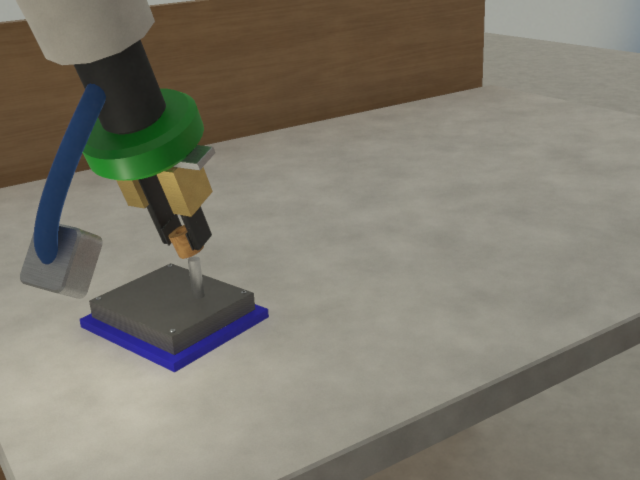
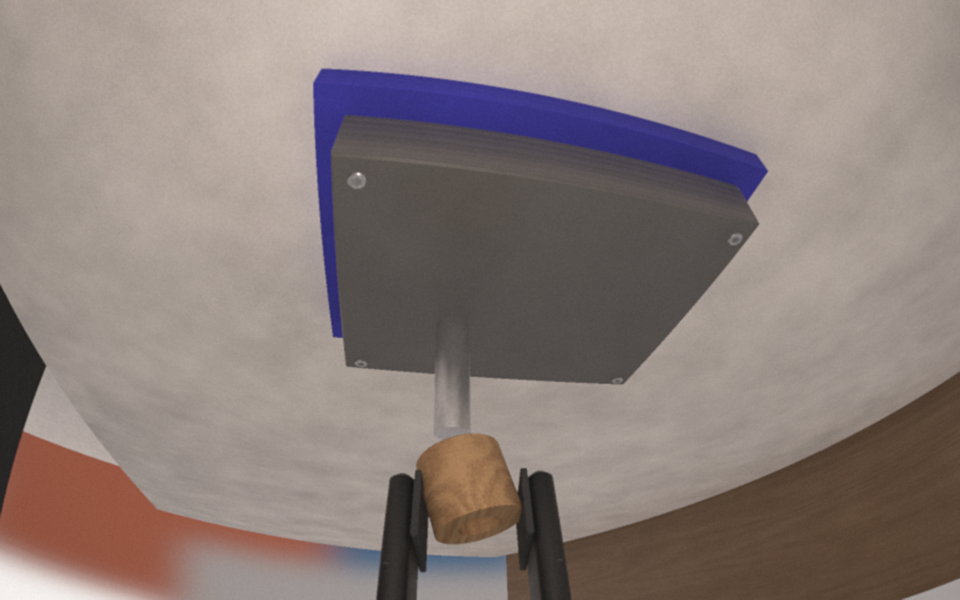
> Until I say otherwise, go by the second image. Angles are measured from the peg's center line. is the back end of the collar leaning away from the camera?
no

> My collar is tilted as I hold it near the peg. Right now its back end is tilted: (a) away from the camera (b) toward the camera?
b

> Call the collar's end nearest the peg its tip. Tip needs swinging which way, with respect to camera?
Toward the camera.

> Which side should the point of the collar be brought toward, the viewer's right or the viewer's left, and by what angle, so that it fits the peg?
The viewer's right, 15°

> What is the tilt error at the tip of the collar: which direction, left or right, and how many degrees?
Left, 15°

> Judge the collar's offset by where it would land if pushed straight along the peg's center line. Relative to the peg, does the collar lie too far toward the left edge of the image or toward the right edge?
It lies too far toward the right edge.

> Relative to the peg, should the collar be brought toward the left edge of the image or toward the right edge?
It should be brought toward the left edge.
